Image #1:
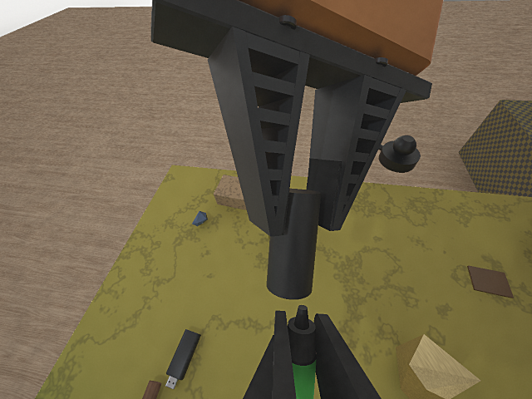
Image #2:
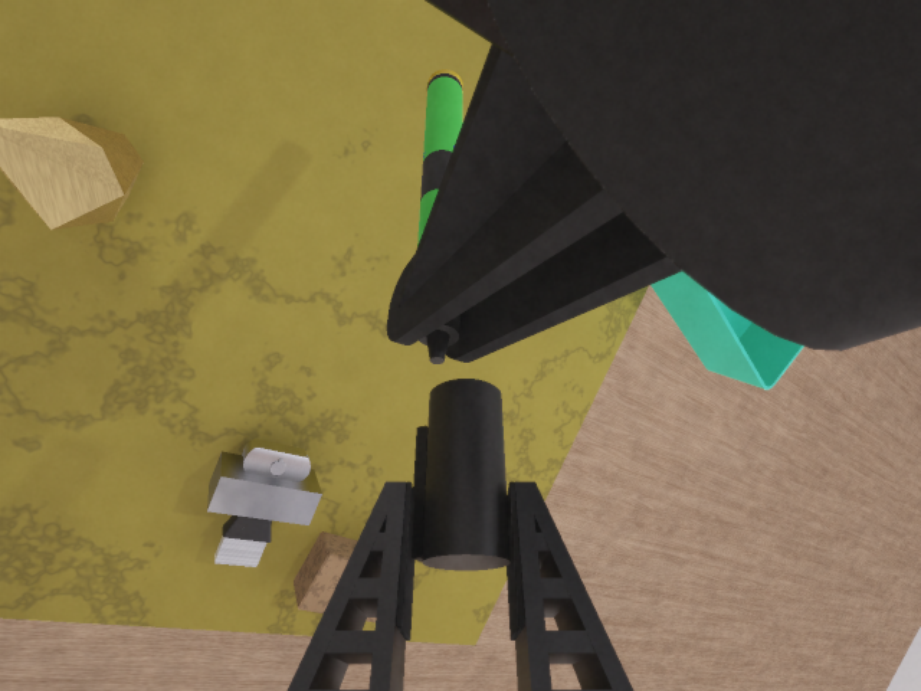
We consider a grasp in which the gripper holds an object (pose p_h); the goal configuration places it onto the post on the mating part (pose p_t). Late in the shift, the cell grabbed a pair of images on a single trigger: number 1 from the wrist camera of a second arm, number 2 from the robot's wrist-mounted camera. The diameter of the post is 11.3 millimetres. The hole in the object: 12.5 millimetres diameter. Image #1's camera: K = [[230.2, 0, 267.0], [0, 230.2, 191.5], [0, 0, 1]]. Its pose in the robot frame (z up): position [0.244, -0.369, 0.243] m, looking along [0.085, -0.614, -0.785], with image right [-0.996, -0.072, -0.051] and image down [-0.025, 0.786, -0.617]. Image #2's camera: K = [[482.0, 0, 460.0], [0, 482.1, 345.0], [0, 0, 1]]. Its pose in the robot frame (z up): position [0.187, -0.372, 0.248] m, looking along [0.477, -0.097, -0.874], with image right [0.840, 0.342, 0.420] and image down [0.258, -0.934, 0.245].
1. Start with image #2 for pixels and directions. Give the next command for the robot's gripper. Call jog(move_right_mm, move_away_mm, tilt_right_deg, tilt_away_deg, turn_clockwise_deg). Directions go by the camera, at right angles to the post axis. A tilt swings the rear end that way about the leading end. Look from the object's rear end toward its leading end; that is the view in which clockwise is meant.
jog(-6.5, -0.1, 0, 2, 0)
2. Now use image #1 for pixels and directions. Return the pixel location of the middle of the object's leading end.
(288, 287)
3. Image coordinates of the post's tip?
(302, 307)
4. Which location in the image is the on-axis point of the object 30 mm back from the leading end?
(295, 203)
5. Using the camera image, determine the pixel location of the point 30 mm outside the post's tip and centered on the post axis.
(308, 227)
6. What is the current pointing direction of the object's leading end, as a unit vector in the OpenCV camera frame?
[-0.07, 0.99, 0.10]
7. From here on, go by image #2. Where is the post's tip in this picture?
(437, 360)
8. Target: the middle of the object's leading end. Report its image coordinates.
(465, 395)
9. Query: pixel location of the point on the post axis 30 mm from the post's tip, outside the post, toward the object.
(433, 491)
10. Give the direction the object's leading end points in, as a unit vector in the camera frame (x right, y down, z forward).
[0.00, -0.83, 0.56]
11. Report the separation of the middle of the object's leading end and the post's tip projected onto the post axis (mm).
9 mm
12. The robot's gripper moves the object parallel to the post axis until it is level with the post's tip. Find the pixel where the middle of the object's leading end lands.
(465, 361)
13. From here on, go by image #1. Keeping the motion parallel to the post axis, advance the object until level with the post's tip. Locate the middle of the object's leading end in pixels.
(287, 311)
